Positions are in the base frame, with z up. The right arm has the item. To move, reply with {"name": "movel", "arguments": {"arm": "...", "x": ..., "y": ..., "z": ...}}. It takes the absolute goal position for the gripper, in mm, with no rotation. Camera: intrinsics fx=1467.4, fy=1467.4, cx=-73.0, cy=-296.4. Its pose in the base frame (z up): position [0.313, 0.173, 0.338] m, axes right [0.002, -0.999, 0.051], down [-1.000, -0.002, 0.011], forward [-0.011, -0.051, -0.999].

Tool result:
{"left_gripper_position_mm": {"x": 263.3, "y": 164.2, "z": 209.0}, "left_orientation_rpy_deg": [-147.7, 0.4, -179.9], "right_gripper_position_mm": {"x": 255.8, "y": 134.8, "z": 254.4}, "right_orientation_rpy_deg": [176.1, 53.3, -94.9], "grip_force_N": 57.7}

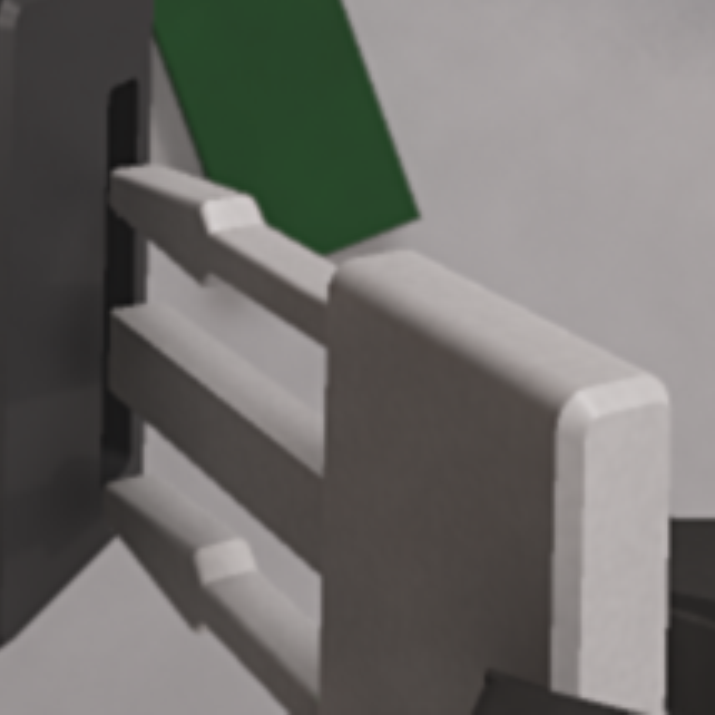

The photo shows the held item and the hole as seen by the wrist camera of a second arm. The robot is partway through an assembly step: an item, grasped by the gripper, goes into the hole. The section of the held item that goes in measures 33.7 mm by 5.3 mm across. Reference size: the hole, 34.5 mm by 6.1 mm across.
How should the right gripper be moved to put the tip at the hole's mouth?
{"name": "movel", "arguments": {"arm": "right", "x": 260.2, "y": 135.5, "z": 252.0}}

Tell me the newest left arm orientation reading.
[-147.7, 0.4, -179.9]
